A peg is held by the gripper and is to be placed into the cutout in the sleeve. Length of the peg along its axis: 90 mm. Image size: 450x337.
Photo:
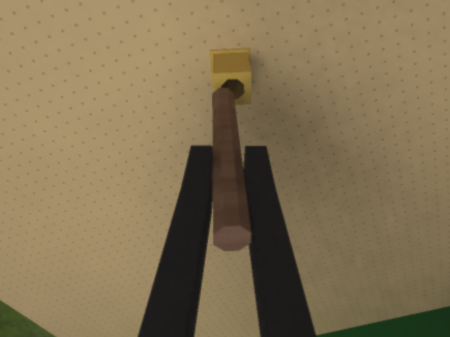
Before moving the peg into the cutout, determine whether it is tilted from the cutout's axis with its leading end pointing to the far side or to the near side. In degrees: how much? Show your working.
Leading end at [223, 97]
50 mm back along its center line: [226, 155]
If it were straight, that would be at [225, 159]
The difference has a component of 3.1 px to the near side
At about 1.86 px/mm, that's 3.1 / 1.86 = 1.7 mm
Its rear end leans asin(1.7 / 50) = 2° that way, so its leading end points to the far side
Answer: Far side, 2°
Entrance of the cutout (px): [232, 89]
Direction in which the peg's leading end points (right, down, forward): [-0.05, -0.52, 0.85]
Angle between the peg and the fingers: 17°
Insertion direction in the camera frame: [-0.04, -0.55, 0.84]
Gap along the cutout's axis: 8.8 mm
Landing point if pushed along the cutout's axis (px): [222, 89]
